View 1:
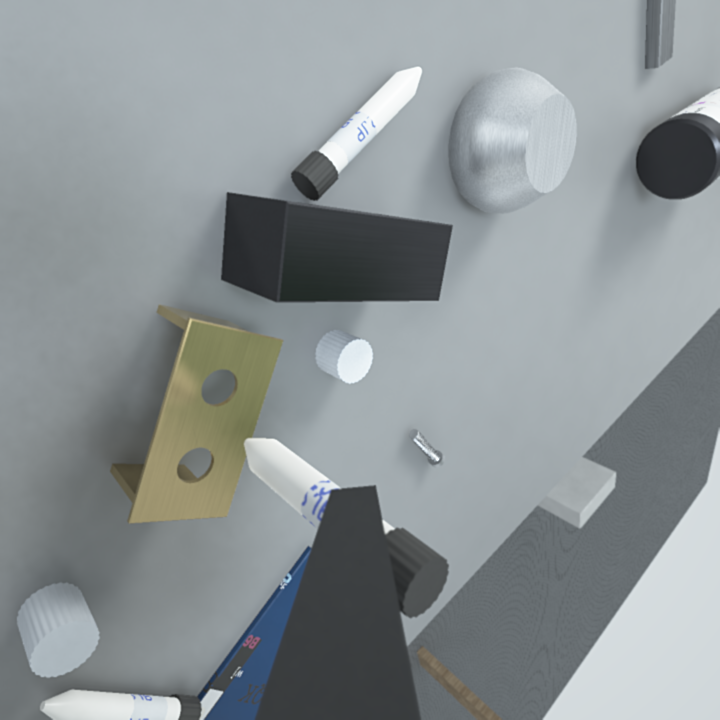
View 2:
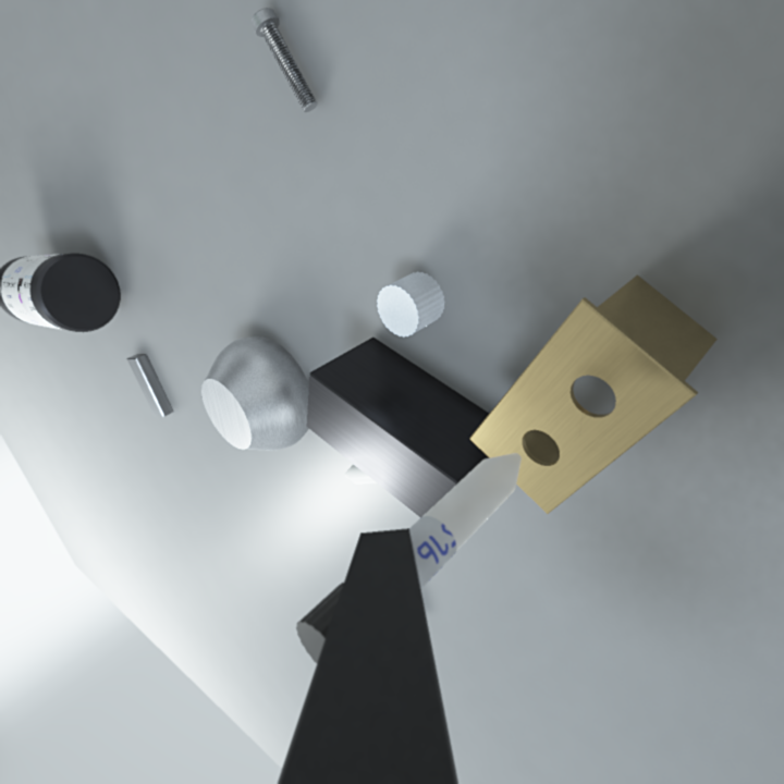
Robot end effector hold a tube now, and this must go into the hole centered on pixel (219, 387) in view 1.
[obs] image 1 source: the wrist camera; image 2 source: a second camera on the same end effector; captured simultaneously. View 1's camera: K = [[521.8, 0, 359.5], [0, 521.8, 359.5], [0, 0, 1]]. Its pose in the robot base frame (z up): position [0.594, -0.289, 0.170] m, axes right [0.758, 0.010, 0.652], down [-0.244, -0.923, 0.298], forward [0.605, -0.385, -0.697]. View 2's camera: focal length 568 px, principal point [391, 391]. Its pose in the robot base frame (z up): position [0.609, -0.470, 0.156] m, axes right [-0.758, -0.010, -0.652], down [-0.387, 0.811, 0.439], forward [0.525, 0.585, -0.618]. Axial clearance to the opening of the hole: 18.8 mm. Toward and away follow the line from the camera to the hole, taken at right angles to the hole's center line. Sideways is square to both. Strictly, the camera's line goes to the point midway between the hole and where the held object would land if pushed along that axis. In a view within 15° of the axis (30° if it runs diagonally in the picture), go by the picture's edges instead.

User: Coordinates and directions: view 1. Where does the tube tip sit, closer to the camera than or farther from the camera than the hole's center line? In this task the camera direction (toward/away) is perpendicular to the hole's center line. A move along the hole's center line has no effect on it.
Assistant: farther

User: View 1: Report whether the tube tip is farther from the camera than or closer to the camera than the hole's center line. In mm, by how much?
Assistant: 6.9 mm farther

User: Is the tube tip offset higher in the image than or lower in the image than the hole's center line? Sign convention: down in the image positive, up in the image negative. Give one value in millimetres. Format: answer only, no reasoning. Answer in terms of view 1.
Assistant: 7.7

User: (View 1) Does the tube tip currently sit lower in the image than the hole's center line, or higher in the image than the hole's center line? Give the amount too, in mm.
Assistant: 7.7 mm lower
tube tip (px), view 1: [248, 442]
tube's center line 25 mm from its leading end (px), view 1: [296, 482]
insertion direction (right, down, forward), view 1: [-0.65, -0.30, 0.70]
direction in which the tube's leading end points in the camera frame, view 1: [-0.65, -0.30, 0.70]
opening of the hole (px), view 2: [540, 448]
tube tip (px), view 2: [516, 457]
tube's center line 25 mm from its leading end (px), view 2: [461, 511]
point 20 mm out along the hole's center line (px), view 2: [504, 484]
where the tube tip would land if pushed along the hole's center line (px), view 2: [551, 423]
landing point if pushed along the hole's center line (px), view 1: [218, 418]

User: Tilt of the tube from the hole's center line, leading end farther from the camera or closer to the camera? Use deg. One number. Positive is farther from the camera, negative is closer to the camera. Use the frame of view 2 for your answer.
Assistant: 0
